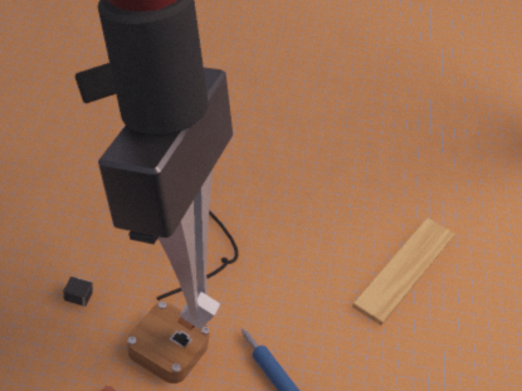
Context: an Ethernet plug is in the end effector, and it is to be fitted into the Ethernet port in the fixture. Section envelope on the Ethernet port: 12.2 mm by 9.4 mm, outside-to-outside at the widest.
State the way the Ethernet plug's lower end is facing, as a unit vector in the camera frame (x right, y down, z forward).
[-0.38, 0.48, 0.79]
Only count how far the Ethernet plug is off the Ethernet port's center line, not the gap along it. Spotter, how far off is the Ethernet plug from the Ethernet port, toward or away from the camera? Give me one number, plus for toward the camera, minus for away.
-4 mm
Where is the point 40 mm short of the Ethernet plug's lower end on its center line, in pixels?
(205, 305)
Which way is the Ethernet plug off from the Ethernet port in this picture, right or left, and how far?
Right, 3 mm
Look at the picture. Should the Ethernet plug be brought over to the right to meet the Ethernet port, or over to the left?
left
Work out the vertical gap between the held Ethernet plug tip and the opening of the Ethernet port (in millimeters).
17 mm
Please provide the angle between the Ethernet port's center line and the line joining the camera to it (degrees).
33 degrees
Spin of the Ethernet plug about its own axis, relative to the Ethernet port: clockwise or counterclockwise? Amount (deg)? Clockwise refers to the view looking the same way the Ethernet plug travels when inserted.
counterclockwise, 11 degrees
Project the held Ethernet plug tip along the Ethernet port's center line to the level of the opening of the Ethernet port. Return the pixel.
(184, 335)
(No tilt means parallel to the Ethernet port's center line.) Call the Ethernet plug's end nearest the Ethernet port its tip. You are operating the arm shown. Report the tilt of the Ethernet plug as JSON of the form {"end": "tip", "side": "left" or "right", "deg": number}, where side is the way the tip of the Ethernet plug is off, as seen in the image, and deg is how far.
{"end": "tip", "side": "left", "deg": 20}
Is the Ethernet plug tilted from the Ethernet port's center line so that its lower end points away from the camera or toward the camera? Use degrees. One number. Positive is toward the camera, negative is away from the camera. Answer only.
-13
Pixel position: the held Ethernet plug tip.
(185, 323)
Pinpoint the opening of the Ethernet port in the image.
(180, 339)
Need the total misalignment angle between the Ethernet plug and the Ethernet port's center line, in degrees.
24 degrees
